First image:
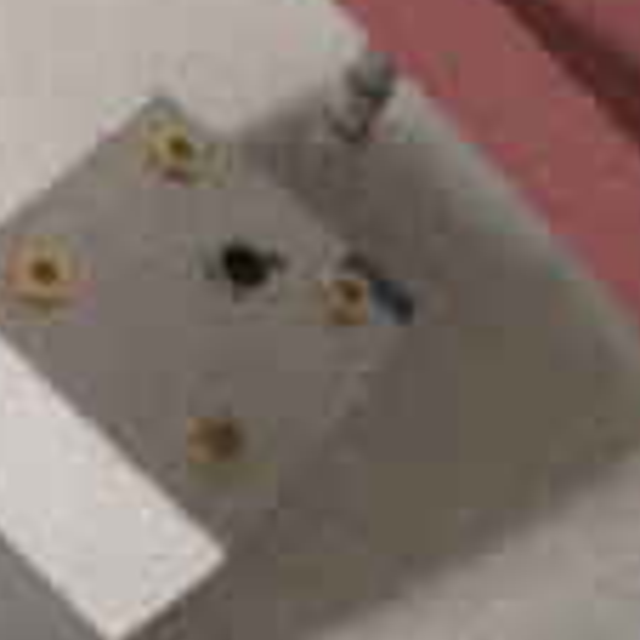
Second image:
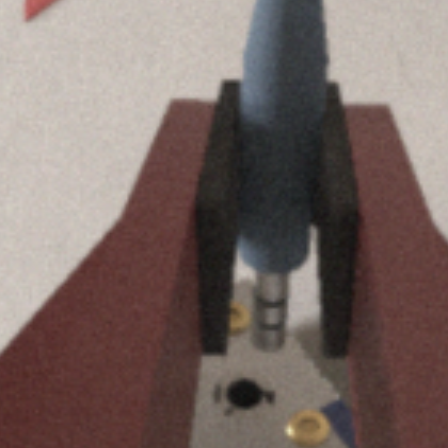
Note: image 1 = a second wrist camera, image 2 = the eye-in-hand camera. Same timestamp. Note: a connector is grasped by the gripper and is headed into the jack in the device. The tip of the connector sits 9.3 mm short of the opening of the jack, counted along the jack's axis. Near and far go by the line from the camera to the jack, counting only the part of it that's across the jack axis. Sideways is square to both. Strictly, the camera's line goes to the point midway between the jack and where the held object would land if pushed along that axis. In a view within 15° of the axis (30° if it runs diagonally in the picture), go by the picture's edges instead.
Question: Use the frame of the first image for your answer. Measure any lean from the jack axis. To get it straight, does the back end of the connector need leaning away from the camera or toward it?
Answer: Toward the camera

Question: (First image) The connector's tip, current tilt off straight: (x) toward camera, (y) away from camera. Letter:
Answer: x

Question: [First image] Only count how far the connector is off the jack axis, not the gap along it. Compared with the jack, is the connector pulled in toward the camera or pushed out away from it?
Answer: Pushed out

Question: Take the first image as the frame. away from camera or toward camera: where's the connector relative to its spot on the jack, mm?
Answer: away from camera, 2.8 mm

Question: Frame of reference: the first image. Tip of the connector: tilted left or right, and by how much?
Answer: Right by 5.2°

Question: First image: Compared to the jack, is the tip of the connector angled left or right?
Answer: Right.
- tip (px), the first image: (321, 168)
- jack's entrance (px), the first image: (243, 266)
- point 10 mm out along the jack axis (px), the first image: (307, 181)
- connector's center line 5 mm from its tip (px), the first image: (351, 114)
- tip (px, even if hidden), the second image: (268, 343)
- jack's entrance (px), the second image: (244, 394)
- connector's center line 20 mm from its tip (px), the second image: (277, 201)
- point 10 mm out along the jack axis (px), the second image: (244, 349)
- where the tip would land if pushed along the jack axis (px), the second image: (266, 385)
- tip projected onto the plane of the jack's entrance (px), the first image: (263, 247)
